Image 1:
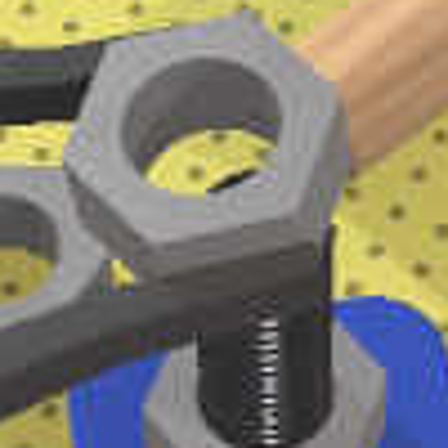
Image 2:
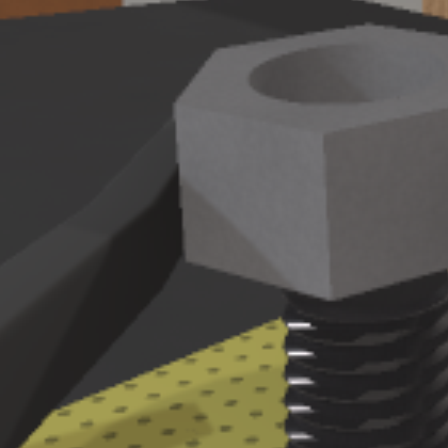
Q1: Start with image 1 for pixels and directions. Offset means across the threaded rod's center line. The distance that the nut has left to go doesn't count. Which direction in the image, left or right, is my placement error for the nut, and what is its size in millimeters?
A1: Left, 5.8 mm
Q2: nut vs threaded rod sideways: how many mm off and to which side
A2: 5.8 mm, left
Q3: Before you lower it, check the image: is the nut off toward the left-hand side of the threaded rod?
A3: Yes
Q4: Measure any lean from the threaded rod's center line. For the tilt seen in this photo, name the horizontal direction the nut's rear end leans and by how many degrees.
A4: Left, 6°
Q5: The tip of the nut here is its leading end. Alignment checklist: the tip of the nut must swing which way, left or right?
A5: left
